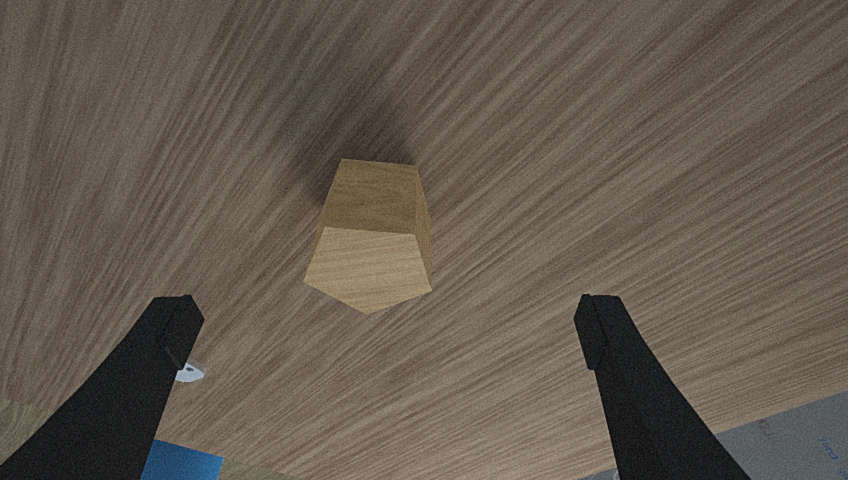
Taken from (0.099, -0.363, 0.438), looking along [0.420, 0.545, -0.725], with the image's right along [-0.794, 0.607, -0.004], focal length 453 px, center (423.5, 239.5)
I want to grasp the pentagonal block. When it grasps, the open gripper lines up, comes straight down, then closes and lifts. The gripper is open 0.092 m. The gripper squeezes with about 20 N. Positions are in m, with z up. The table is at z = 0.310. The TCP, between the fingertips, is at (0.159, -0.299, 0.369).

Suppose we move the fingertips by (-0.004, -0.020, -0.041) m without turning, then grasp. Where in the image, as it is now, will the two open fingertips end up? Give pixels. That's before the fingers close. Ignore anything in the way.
(198, 151) and (524, 149)

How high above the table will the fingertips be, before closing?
0.018 m

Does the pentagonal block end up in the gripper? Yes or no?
No
